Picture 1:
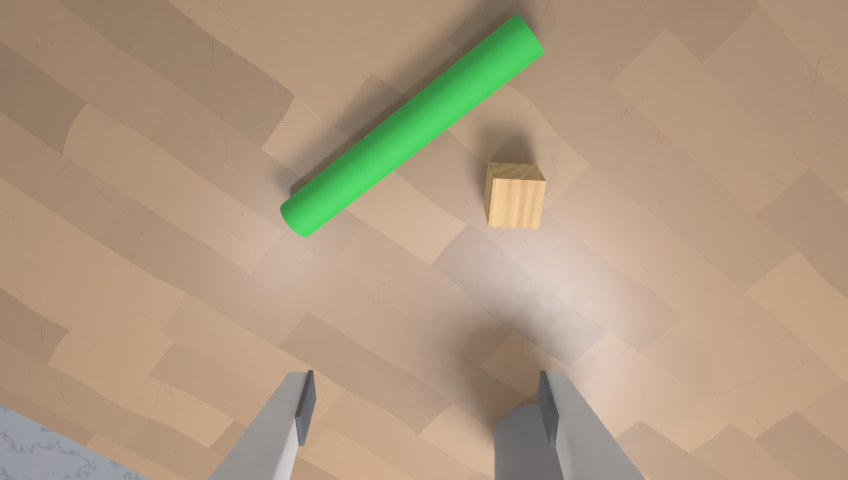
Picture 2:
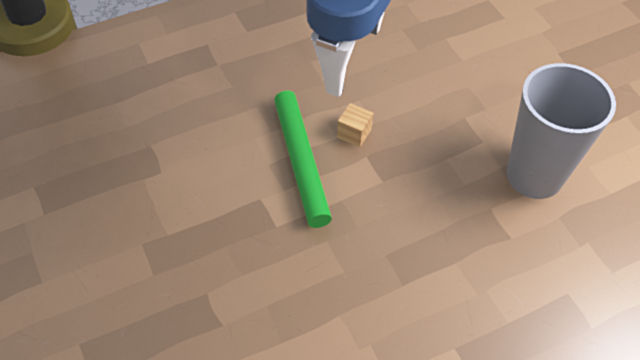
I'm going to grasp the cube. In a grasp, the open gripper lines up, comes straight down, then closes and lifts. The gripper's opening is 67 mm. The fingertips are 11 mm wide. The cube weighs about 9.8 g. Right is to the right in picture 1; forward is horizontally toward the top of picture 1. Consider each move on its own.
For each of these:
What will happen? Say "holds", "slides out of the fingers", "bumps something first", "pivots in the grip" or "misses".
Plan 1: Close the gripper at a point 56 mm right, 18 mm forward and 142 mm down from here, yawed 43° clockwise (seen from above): slides out of the fingers
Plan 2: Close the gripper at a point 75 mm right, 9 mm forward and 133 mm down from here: bumps something first
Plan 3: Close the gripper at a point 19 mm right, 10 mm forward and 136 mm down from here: bumps something first
